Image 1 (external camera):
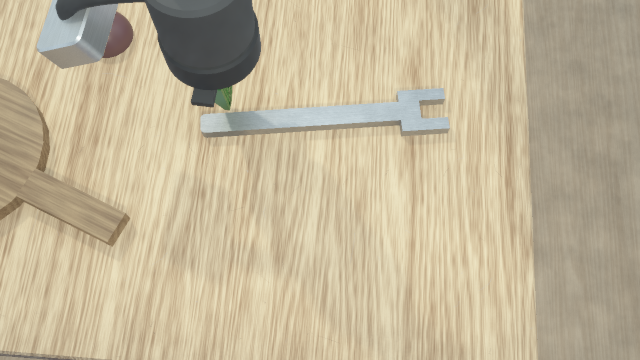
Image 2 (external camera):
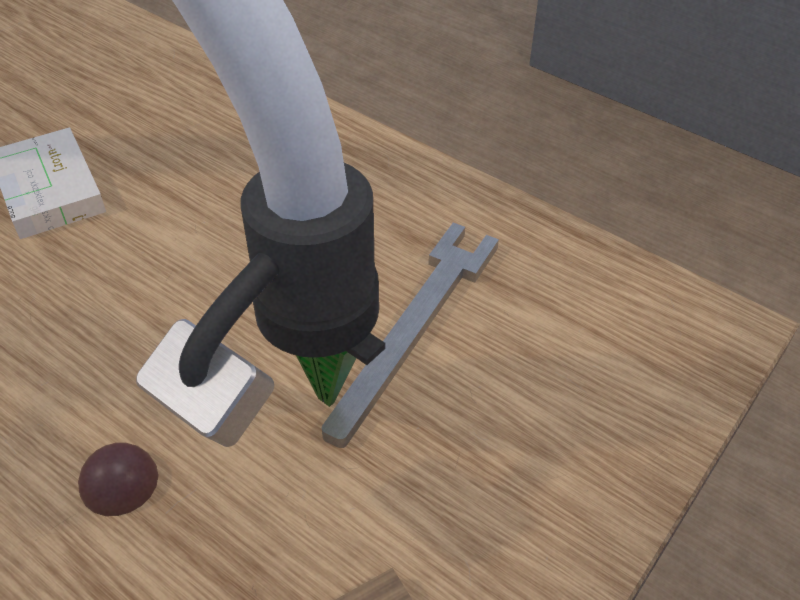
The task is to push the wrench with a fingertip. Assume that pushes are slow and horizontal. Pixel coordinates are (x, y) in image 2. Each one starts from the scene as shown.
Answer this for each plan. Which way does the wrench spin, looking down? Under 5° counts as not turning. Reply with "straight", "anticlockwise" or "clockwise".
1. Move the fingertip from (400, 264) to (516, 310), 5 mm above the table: clockwise
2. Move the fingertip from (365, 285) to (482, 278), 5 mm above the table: clockwise
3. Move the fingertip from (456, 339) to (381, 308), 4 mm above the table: clockwise
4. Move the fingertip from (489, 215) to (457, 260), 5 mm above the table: straight
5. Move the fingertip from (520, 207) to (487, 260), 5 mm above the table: straight
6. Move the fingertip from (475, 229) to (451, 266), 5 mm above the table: straight
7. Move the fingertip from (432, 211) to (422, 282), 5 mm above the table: straight
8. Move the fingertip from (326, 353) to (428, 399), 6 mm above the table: anticlockwise
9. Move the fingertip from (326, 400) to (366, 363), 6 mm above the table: straight
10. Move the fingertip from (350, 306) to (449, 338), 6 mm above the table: anticlockwise
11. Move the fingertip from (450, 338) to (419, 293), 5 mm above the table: anticlockwise
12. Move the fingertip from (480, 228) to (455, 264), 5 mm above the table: straight
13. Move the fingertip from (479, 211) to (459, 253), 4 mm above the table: straight
